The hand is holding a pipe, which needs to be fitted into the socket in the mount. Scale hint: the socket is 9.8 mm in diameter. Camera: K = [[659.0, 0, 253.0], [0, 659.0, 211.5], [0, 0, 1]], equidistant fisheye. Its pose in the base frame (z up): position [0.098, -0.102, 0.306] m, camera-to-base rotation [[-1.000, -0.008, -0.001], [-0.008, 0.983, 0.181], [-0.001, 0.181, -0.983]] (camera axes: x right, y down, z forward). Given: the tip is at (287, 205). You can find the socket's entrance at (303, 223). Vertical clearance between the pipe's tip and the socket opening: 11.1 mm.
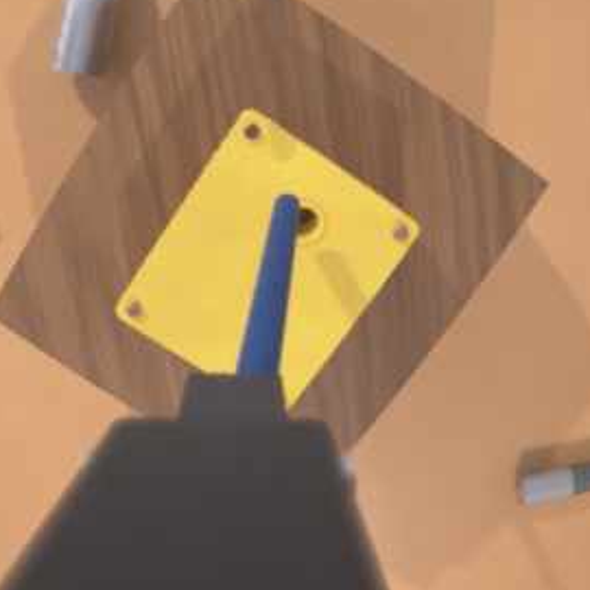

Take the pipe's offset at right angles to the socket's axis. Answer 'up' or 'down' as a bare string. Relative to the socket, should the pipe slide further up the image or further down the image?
down

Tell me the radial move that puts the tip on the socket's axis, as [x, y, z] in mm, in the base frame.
[-5.9, 7.4, 0.0]

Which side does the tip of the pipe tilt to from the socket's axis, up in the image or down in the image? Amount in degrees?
Up, 11°

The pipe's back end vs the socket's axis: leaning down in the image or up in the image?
Down

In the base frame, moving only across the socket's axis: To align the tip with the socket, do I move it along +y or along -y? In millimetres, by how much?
+y, 7.4 mm

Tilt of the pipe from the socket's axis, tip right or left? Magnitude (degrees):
Right, 6°

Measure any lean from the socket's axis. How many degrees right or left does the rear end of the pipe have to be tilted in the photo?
6° right.

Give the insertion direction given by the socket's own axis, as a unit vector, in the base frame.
[0.00, 0.00, -1.00]

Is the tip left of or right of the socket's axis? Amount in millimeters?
Left, 5.8 mm

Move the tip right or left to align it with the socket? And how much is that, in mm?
Right, 5.8 mm
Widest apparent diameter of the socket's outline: 31 px
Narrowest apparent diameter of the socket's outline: 30 px
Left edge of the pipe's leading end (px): (273, 205)
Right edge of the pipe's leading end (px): (300, 206)
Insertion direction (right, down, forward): [0.00, -0.18, 0.98]
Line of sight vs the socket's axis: 12°
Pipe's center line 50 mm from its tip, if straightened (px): (298, 244)
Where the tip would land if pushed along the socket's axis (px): (285, 199)
